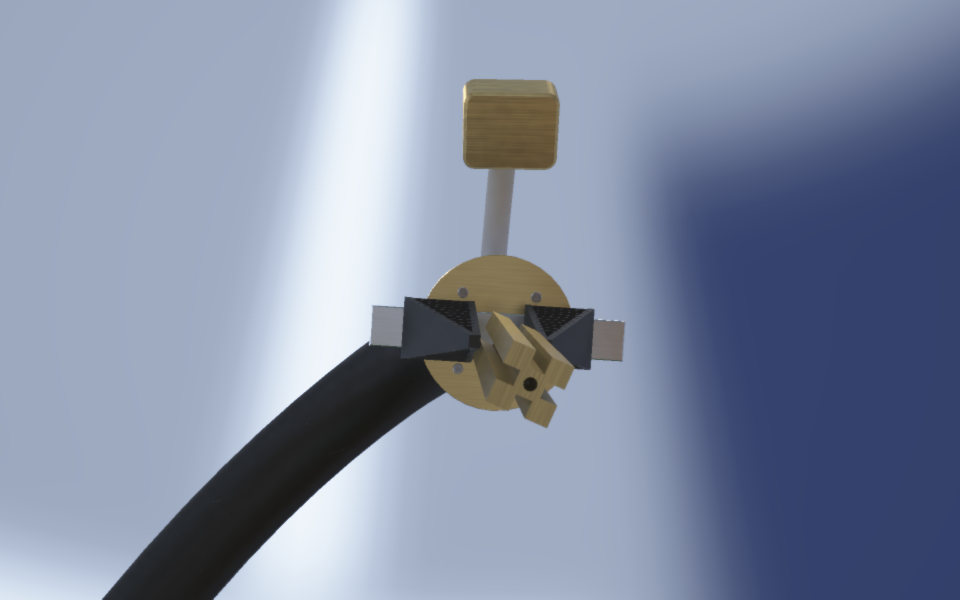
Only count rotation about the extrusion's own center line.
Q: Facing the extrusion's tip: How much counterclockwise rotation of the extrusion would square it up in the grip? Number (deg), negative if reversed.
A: +21
